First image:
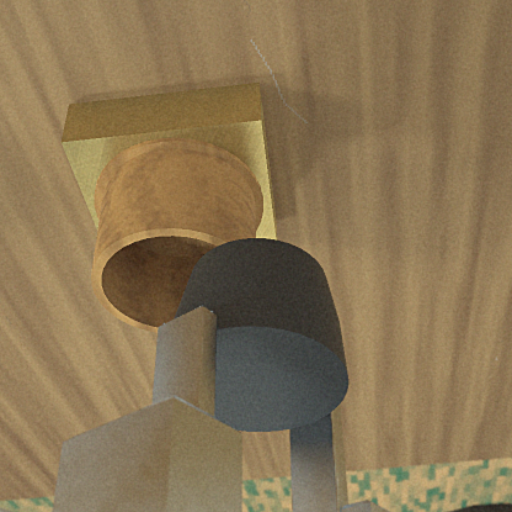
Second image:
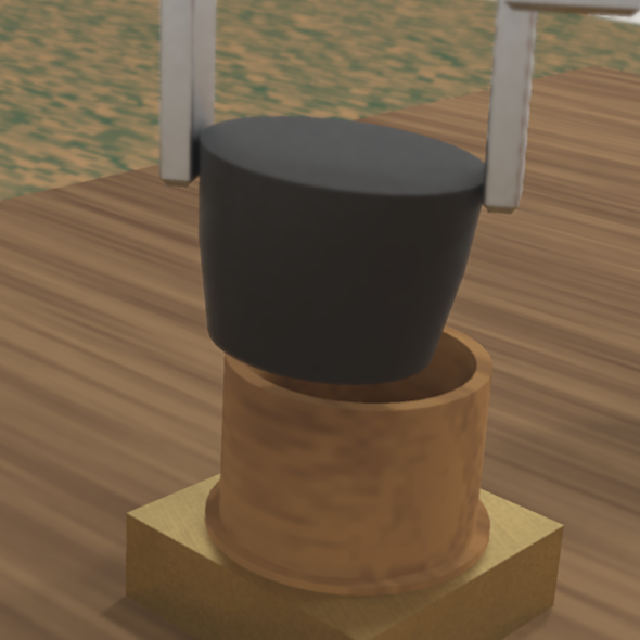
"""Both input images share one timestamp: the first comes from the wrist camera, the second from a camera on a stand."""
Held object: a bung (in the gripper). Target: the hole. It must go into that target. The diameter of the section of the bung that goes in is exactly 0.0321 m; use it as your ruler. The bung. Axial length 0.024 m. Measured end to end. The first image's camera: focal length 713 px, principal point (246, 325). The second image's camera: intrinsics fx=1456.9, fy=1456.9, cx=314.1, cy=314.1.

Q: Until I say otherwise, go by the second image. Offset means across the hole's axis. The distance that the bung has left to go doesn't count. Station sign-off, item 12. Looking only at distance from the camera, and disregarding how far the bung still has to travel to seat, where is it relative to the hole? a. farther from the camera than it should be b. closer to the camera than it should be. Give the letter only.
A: b
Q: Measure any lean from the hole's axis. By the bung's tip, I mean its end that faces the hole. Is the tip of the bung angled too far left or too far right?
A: Too far left
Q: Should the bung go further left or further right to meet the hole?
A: right
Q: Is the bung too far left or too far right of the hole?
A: left
